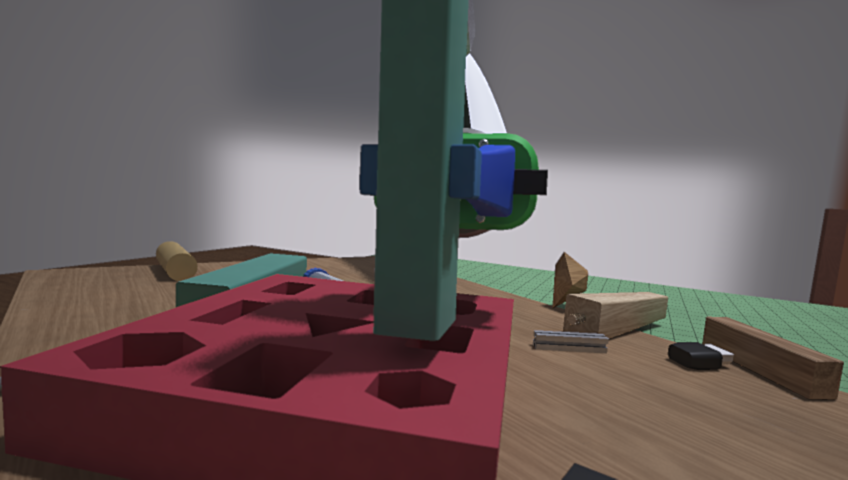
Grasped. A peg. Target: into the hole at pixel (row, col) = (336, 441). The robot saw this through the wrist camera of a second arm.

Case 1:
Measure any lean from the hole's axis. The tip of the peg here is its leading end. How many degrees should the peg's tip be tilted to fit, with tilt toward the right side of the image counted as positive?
-2°
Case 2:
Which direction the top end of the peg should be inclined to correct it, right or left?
It should be inclined to the right.
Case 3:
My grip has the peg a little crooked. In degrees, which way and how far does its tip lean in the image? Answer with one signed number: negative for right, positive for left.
-2°
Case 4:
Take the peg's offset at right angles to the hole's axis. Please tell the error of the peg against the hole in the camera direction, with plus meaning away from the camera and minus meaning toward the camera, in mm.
-18.5 mm
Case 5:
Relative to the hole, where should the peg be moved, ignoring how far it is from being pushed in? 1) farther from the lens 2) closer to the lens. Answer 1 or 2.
1
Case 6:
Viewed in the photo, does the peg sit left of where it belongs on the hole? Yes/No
Yes
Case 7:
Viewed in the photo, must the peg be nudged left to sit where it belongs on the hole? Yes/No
No
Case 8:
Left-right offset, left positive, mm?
11.3 mm
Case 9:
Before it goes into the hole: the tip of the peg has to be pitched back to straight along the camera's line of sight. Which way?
Away from the lens
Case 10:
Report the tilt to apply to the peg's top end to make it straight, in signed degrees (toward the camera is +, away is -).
+2°
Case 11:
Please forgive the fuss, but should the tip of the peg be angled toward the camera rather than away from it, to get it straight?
No
